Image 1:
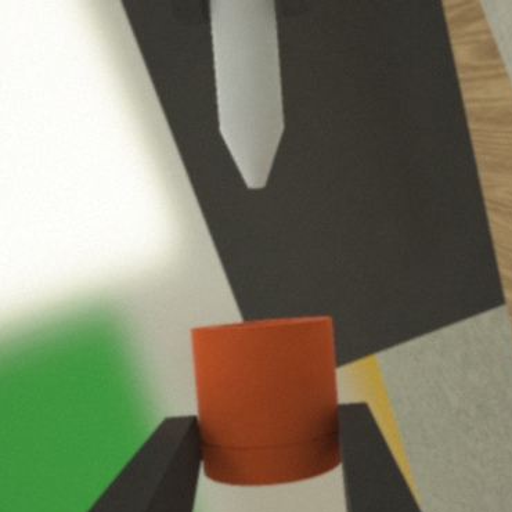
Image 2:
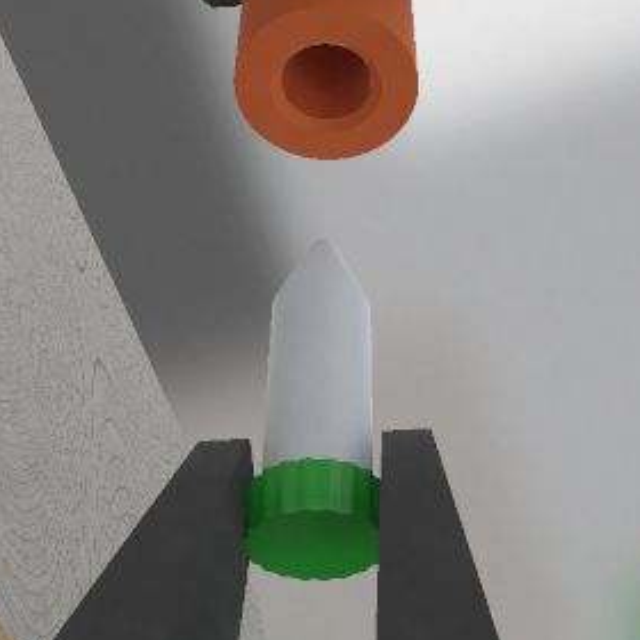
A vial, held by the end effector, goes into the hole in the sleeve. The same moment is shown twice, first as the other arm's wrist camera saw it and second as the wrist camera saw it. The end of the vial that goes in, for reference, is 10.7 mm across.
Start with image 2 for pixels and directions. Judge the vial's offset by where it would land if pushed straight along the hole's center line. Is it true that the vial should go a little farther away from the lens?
No
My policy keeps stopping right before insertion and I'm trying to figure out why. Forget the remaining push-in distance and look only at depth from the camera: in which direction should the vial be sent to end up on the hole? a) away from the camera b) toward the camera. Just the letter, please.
b
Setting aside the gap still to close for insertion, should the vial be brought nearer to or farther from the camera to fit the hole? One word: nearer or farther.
nearer
